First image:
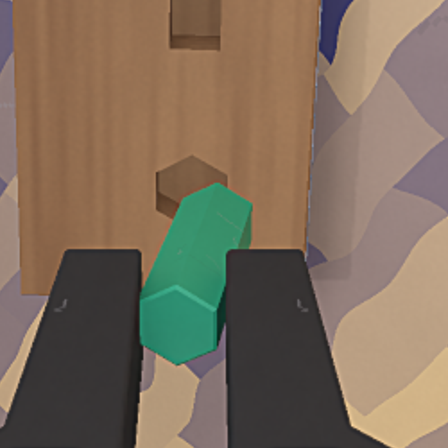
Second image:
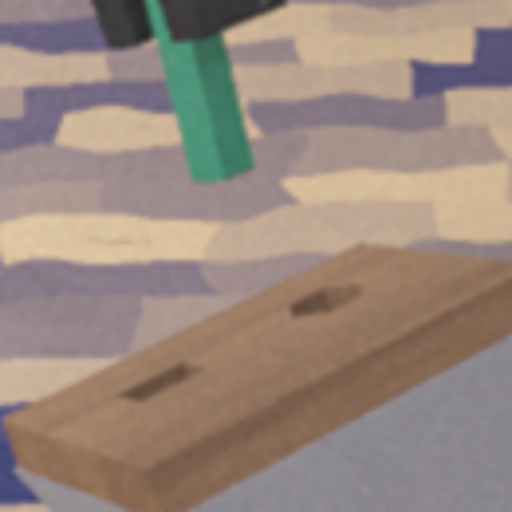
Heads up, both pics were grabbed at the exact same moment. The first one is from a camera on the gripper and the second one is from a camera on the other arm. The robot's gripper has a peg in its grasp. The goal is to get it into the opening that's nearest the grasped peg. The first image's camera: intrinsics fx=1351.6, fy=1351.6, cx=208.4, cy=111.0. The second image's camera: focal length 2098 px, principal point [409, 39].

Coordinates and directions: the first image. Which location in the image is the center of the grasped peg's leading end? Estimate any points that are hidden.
[217, 217]
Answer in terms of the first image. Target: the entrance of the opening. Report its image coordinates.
[191, 192]
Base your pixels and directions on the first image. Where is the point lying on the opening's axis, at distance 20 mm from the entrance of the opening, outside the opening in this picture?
[184, 264]
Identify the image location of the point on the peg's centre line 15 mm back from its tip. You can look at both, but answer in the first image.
[194, 279]
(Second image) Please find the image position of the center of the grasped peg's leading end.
[222, 170]
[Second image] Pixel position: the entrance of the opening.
[326, 300]
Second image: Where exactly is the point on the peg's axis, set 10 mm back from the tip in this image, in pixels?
[204, 96]
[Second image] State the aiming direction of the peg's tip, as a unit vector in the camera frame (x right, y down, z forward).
[0.20, 0.94, 0.29]
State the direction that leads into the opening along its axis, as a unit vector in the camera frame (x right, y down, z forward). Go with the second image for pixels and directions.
[0.28, 0.94, 0.18]
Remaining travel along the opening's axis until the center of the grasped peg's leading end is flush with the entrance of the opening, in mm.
20 mm
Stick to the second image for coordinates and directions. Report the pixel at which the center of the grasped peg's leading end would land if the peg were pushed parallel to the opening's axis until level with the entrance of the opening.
[270, 317]
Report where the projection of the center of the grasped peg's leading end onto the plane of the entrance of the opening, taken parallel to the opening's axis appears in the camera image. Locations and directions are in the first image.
[221, 149]
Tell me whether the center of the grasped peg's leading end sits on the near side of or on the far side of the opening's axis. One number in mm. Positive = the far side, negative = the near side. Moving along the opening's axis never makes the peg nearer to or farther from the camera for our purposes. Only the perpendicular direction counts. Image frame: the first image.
-7
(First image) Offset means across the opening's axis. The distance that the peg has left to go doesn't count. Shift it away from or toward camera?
Away
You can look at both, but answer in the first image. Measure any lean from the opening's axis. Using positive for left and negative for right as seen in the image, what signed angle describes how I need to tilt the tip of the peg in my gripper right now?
8.1°
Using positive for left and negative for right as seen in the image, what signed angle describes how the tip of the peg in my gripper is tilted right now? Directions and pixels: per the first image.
-8.1°
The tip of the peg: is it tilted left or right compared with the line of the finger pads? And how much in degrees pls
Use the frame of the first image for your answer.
9.9° right
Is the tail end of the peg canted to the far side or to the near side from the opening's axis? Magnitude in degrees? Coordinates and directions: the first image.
0.7° to the far side
